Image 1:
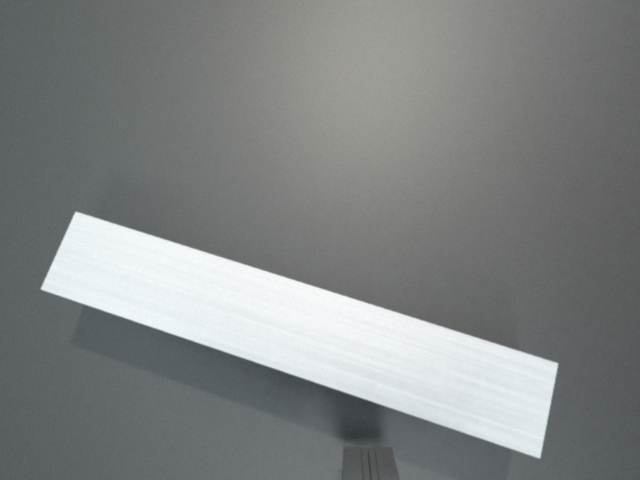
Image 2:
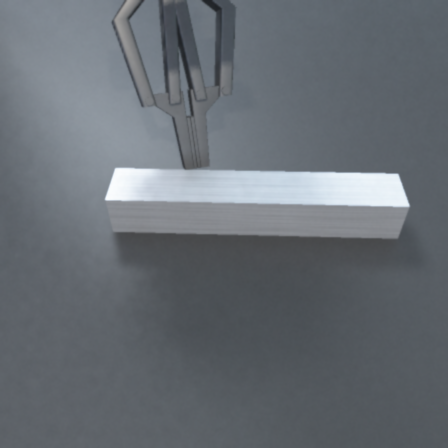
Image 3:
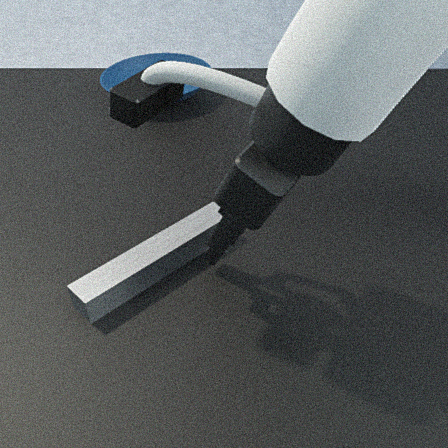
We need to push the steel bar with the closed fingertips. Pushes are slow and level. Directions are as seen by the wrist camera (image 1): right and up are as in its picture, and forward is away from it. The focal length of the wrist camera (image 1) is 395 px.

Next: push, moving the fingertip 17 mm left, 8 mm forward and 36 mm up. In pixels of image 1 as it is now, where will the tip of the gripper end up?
[313, 339]

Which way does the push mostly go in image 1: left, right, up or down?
up

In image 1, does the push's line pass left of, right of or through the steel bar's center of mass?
Right of it

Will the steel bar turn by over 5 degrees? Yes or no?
Yes

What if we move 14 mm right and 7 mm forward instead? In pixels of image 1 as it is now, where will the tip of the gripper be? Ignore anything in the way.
[405, 450]
